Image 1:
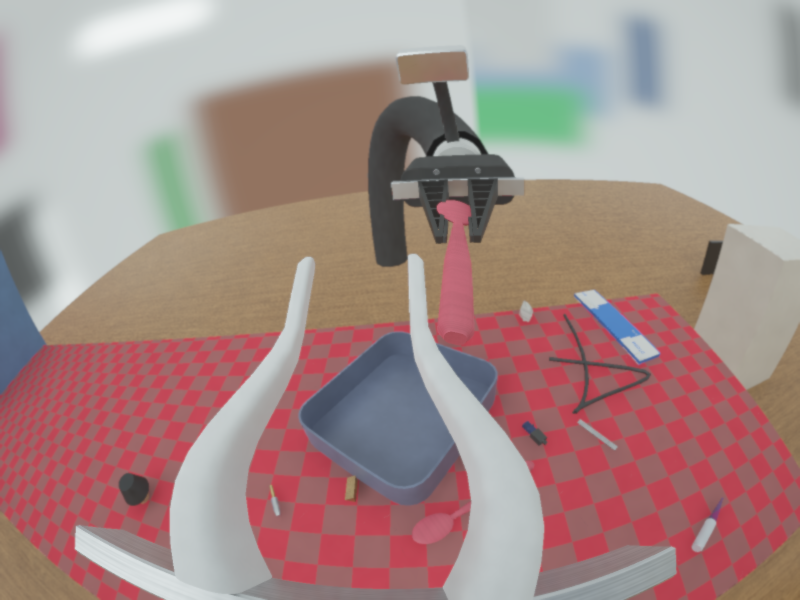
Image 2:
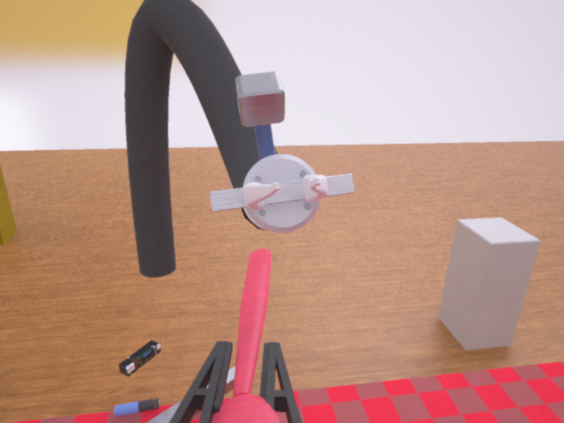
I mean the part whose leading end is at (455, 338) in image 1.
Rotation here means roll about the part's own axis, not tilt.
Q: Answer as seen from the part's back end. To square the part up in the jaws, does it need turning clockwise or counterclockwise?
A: Clockwise

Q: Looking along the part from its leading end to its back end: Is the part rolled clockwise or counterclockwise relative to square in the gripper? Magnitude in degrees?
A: 17° clockwise
